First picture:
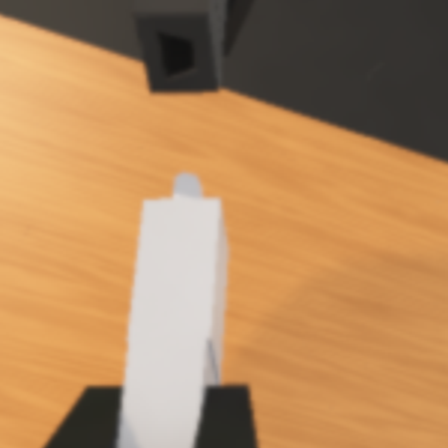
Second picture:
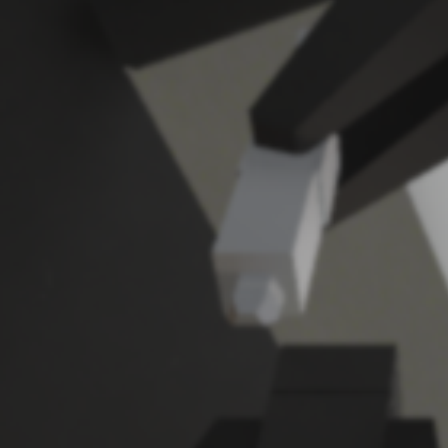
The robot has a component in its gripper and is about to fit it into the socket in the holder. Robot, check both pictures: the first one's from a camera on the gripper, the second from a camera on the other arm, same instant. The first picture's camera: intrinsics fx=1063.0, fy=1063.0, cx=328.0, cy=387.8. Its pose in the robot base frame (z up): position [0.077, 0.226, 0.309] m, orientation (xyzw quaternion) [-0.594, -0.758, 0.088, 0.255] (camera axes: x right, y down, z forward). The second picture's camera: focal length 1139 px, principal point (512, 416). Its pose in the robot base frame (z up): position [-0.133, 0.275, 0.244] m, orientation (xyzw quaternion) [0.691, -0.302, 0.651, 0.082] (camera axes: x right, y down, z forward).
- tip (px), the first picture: (191, 181)
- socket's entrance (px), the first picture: (177, 56)
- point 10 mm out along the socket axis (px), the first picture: (171, 114)
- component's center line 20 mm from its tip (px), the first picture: (180, 306)
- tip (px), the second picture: (247, 319)
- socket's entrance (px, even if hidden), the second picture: (343, 373)
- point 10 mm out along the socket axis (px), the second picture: (352, 321)
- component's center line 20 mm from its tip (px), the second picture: (273, 230)
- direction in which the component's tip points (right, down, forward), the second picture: [0.00, 0.66, -0.75]
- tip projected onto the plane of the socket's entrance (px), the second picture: (233, 368)
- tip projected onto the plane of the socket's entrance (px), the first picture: (195, 129)

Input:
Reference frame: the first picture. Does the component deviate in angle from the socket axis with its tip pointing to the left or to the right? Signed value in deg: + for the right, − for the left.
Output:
0
